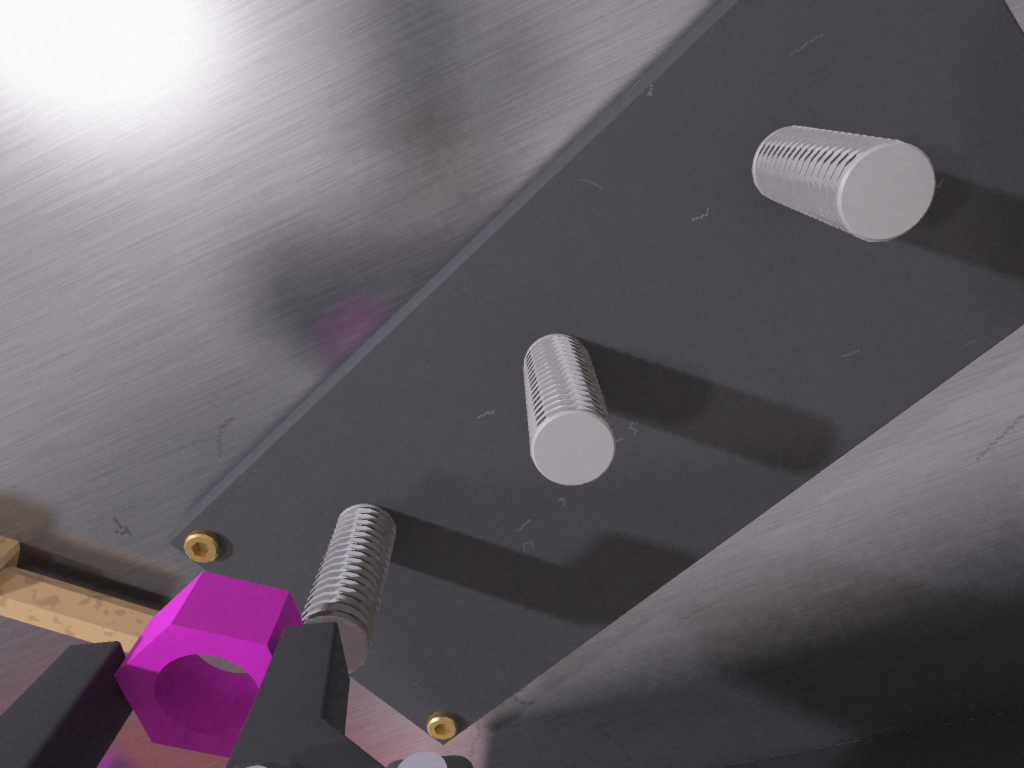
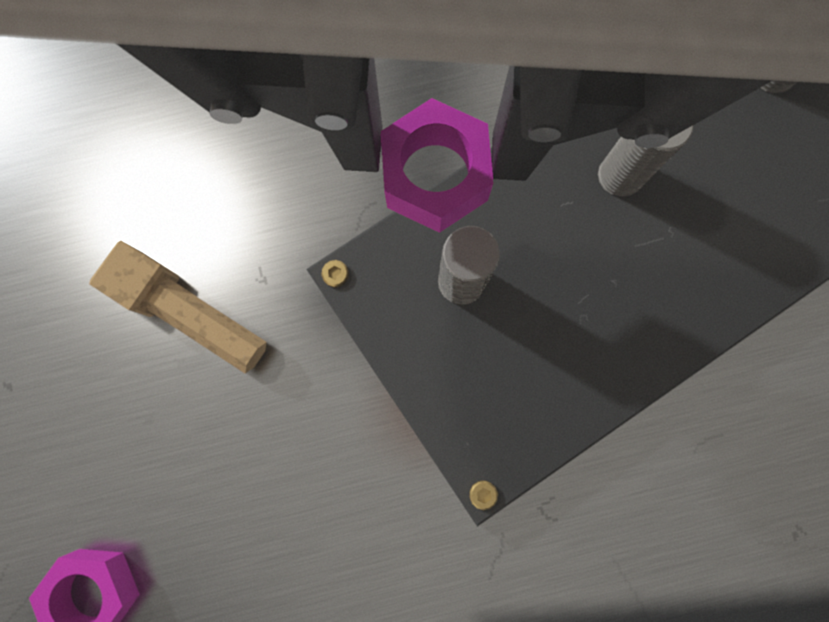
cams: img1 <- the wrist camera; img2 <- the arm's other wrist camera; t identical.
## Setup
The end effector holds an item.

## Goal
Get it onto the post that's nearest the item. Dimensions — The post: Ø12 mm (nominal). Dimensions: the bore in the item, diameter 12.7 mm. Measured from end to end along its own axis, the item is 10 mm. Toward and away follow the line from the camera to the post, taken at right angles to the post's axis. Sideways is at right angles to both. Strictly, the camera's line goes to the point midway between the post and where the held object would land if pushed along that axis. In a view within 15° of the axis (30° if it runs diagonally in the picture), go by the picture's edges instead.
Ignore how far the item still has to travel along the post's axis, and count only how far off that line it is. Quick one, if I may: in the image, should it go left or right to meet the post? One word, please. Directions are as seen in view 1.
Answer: right
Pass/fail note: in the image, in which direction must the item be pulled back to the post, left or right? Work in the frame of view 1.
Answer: Right
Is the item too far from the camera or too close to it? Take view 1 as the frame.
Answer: Too close to the camera, by 6.8 mm.
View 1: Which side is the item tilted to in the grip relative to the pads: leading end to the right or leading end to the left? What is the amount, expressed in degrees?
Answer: 0 degrees
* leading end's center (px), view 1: (236, 636)
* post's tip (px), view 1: (330, 648)
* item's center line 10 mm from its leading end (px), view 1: (208, 694)
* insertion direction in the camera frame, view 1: [-0.02, -0.39, 0.92]
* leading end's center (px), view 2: (435, 176)
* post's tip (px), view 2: (471, 252)
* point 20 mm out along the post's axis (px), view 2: (480, 227)
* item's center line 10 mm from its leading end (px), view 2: (436, 157)
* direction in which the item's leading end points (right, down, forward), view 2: [0.01, 0.15, 0.99]
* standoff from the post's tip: 9.8 mm
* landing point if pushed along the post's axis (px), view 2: (434, 192)
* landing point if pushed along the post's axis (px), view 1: (258, 589)
